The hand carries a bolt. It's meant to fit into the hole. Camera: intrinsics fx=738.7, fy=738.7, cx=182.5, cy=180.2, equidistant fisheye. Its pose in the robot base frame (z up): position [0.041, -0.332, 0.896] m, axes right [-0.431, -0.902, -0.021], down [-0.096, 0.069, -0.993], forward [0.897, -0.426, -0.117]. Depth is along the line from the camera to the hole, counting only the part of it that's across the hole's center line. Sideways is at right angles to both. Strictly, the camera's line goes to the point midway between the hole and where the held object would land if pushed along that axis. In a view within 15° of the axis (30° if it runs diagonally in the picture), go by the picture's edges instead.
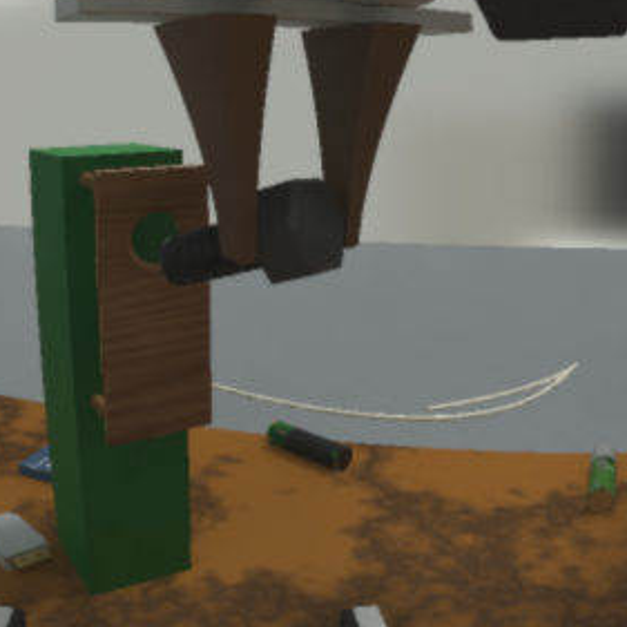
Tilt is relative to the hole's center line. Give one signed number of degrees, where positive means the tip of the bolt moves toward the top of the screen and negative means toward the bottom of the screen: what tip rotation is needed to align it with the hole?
28

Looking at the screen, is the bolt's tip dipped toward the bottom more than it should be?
Yes

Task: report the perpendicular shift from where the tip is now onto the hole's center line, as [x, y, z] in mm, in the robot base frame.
[0.0, 0.4, 5.1]

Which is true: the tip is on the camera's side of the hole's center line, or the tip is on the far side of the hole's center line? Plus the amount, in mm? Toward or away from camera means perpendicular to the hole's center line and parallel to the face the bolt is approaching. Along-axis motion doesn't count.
far side, 2.8 mm

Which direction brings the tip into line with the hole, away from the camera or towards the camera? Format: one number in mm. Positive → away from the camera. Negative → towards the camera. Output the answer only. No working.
-2.8

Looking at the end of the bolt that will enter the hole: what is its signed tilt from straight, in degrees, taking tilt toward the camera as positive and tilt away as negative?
15°

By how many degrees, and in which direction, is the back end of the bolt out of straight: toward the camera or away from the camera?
15°, away from the camera

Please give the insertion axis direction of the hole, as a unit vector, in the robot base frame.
[1.00, 0.00, 0.00]

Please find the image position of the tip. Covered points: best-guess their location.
(176, 261)

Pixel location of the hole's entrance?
(157, 238)

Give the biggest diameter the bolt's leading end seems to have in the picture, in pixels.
48 px

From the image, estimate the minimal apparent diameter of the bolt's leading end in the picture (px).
31 px

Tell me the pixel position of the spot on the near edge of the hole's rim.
(135, 228)

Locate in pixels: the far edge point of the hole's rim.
(179, 247)

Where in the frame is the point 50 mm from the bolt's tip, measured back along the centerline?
(318, 224)

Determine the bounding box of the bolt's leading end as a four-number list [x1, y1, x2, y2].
[159, 238, 192, 285]

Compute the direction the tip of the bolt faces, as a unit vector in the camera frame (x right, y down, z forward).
[-0.74, 0.26, 0.62]

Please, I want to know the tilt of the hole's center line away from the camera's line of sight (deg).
26°

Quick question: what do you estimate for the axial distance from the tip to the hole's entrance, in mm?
12.4 mm

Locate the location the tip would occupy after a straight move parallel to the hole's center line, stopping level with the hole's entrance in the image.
(159, 254)

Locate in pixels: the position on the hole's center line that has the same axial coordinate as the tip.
(174, 245)

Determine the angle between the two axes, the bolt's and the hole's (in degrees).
32°
